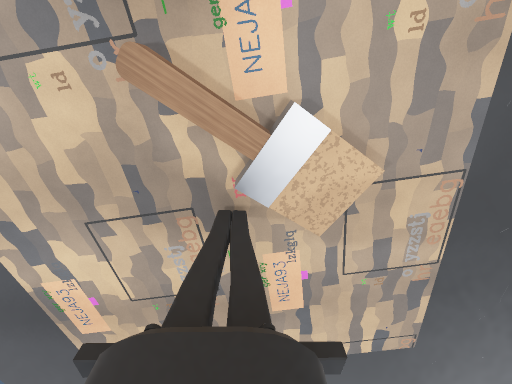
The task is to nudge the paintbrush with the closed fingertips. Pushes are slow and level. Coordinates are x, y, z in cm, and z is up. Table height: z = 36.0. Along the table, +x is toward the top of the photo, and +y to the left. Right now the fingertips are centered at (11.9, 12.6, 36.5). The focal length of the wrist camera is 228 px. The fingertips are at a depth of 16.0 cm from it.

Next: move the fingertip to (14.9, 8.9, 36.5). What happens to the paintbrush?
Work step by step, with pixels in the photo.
The push goes from (232, 215) to (288, 176).
In the photo, it goes mostly right.
The center of mass is at (275, 154).
The push's line passes below the center of mass.
Pushing right, below the center of mass, turns it counterclockwise.
Answer: It slides, and turns counterclockwise by about 20° (seen from above).

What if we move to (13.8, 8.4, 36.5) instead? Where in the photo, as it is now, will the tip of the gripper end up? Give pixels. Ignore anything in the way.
(294, 191)
